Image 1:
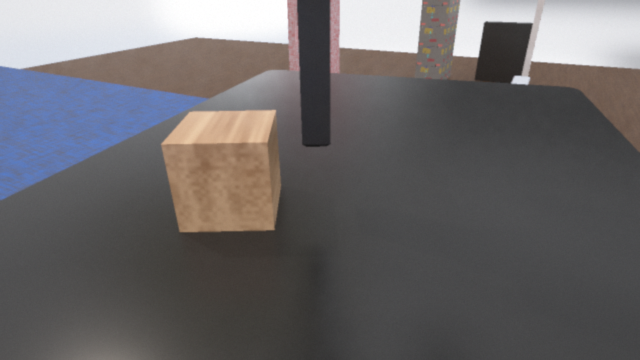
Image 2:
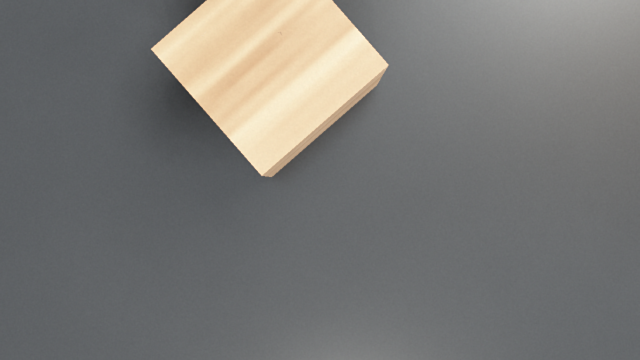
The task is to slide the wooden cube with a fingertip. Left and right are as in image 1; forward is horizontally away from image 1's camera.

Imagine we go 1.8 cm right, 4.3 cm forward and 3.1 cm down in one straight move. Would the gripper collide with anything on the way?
No
